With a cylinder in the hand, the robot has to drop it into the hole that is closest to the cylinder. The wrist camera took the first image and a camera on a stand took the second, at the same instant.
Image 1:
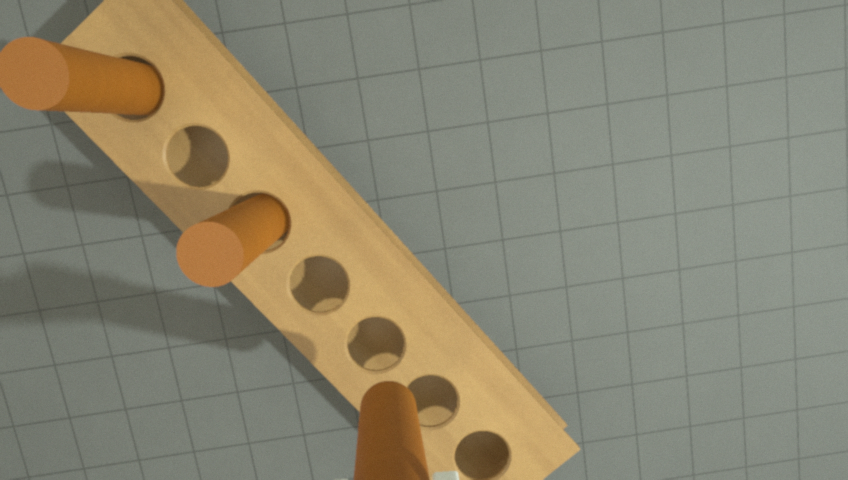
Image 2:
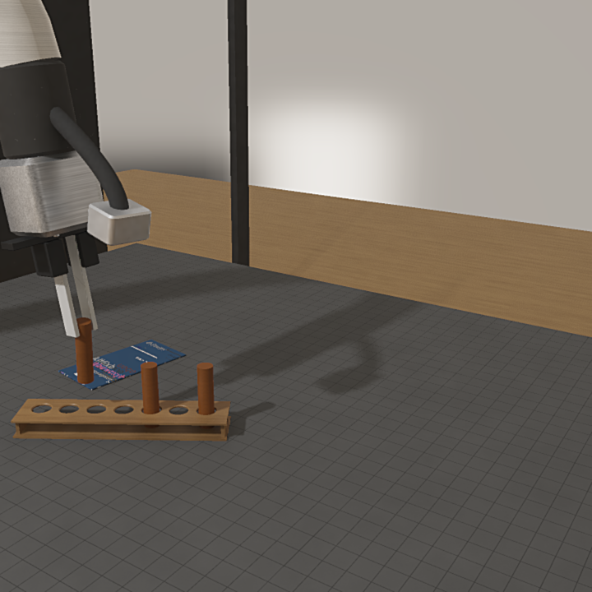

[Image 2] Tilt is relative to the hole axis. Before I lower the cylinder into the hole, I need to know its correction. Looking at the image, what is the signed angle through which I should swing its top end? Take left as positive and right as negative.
2°

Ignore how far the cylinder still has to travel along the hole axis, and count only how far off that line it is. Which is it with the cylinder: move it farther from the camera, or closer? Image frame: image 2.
Move it closer to the camera, 3.0 mm.

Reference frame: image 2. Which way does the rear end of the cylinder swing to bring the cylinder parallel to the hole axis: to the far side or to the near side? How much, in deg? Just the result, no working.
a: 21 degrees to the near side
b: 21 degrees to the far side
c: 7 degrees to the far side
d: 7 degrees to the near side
c

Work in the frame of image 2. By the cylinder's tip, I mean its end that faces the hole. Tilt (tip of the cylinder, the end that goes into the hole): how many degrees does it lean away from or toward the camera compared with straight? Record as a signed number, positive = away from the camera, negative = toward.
7°

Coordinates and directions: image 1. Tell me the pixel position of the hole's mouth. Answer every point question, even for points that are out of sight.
(375, 345)

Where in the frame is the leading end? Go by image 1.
(388, 408)

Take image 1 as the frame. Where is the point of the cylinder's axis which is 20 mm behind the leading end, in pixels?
(389, 439)

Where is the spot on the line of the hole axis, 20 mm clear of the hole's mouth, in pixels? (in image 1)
(371, 372)

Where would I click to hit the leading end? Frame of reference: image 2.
(85, 379)

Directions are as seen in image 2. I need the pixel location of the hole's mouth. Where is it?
(96, 408)

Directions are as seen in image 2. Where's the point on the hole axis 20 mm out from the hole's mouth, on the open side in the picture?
(94, 388)

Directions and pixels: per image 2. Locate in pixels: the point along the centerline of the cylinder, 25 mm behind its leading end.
(84, 355)

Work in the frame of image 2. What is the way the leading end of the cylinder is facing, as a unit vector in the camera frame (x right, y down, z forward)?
[-0.08, 0.90, 0.43]

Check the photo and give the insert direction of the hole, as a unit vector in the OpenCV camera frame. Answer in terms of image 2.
[-0.01, 0.95, 0.33]

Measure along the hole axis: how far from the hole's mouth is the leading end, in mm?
28.0 mm

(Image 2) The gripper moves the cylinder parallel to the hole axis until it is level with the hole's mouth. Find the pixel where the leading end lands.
(88, 408)

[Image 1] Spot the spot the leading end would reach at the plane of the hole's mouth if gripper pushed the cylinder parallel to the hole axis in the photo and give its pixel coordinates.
(390, 364)

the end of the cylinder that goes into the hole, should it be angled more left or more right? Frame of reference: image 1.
right
